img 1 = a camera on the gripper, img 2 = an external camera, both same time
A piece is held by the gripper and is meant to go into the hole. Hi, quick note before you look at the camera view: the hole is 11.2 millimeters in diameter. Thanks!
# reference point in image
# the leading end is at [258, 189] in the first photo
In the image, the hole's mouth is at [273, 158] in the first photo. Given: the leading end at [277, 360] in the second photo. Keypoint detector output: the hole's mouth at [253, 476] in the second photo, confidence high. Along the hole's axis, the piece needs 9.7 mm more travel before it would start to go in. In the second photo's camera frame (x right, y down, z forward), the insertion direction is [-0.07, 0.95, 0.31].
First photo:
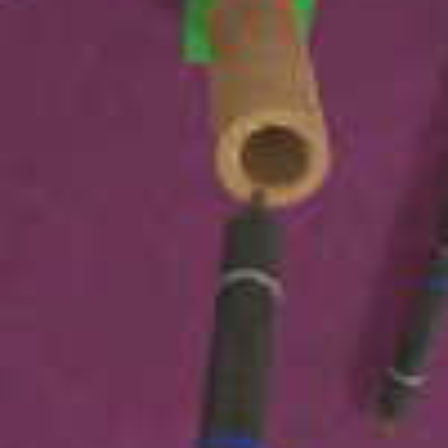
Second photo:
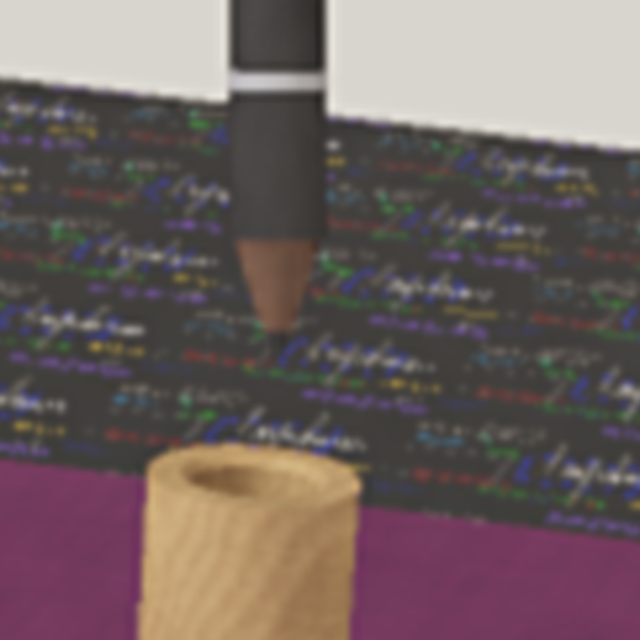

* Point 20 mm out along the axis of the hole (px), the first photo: [283, 228]
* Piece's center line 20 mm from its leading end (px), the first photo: [249, 277]
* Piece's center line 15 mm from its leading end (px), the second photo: [277, 185]
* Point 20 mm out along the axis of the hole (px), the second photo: [267, 250]
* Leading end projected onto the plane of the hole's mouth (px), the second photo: [270, 468]
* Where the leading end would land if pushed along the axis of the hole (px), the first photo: [254, 157]
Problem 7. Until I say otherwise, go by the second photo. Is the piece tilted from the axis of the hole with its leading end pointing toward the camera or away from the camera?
Toward
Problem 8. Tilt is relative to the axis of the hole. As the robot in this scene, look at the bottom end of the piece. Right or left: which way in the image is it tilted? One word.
right
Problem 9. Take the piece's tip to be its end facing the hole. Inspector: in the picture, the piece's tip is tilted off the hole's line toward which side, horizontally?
Right
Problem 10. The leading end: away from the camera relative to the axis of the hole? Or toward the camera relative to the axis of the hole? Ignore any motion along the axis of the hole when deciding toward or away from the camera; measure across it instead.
Away
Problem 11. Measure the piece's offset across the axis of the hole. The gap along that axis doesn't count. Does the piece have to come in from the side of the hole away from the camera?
Yes
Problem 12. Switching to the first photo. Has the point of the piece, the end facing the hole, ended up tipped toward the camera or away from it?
Toward the camera
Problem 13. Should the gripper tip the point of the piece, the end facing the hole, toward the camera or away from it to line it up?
Away from it
